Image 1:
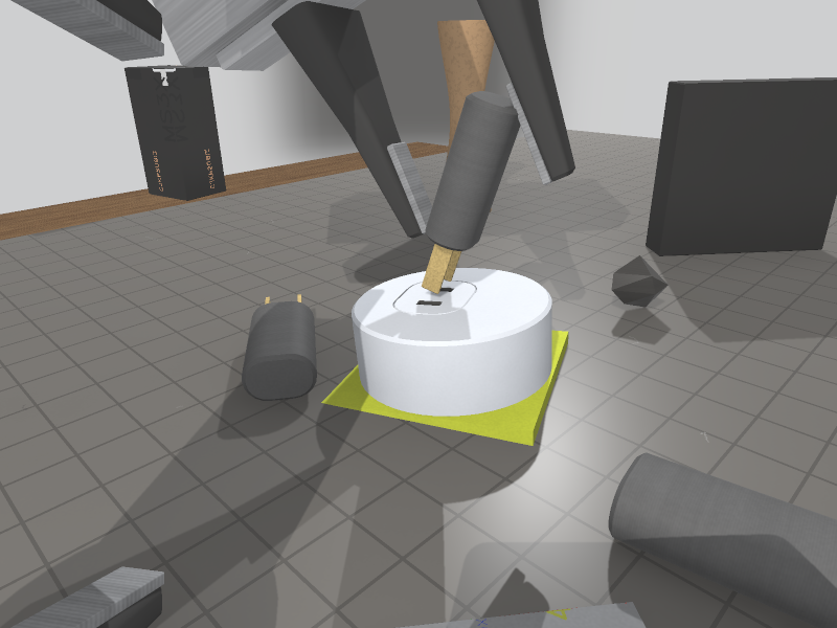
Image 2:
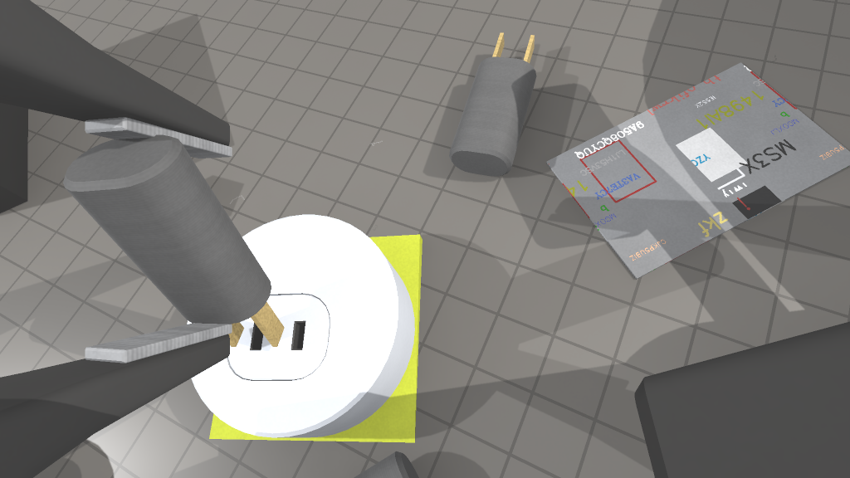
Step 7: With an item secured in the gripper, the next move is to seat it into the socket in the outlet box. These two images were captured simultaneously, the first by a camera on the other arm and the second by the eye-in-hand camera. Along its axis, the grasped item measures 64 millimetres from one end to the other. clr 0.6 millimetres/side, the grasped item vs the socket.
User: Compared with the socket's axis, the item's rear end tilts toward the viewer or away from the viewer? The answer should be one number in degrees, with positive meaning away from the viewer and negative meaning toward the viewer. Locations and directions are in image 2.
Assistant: 9
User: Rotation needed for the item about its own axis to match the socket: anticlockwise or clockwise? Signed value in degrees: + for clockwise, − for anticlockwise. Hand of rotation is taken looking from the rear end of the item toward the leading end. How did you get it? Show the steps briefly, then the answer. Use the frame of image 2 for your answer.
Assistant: Across its leading end, its midline runs from (254, 347) to (262, 328)
Matched to the socket, that would run from (255, 347) to (262, 328)
So it's rolled about 1° clockwise
Final answer: -1
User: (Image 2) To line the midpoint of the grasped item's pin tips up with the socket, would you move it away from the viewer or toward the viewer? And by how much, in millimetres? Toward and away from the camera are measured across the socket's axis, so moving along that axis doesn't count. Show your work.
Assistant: Image 2: leading end at (258, 337), socket at (277, 335)
Image 1: leading end at (436, 284), socket at (435, 296)
Let g be the gap along the axis, d the offset away from image 2's camera, and s the offset downward in image 2
s ≈ 2.5 mm
In image 2 it looks 4.5 mm out along the axis: 0.49 g + 0.87 d - 0.01 s = 4.5
In image 1 it looks 4.1 mm out along the axis: 0.93 g + 0.27 d + 0.24 s = 4.1
Solving: g = 2.7 mm, d = 3.7 mm
Final answer: 3.7 mm toward
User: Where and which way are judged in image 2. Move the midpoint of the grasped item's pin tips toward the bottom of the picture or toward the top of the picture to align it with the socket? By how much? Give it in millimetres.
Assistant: 2.5 mm up
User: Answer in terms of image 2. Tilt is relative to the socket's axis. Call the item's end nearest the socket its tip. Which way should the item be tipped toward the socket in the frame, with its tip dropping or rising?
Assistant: rising
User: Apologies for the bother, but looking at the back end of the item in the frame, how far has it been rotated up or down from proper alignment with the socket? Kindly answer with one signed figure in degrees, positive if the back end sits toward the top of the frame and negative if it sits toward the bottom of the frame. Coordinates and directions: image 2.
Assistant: +20°
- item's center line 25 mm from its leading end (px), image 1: (458, 218)
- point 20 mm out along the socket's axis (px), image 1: (431, 239)
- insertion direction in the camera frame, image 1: [0.08, 0.92, 0.39]
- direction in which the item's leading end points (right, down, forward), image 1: [-0.27, 0.83, 0.48]
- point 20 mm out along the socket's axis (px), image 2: (241, 320)
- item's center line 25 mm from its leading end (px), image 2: (216, 283)
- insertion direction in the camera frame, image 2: [0.17, 0.38, 0.91]
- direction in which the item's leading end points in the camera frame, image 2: [0.17, 0.69, 0.70]
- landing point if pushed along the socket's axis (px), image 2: (263, 339)
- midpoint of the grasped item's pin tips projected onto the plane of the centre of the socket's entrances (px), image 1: (437, 291)
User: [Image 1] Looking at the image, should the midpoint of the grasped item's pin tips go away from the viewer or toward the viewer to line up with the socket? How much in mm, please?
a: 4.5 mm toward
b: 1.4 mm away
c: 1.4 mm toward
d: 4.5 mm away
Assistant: a
